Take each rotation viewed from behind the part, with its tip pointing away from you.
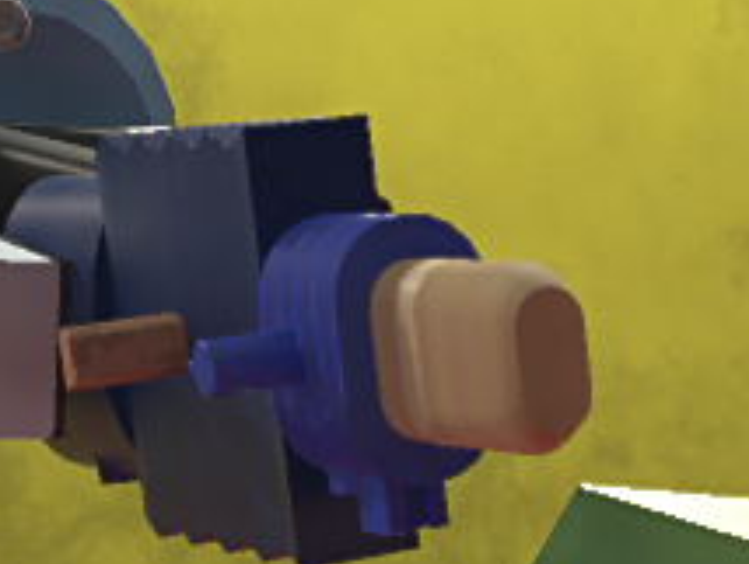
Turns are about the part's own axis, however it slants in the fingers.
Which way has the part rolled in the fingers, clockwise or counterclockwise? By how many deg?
8 deg clockwise
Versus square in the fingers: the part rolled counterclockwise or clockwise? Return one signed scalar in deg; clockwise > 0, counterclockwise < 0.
8
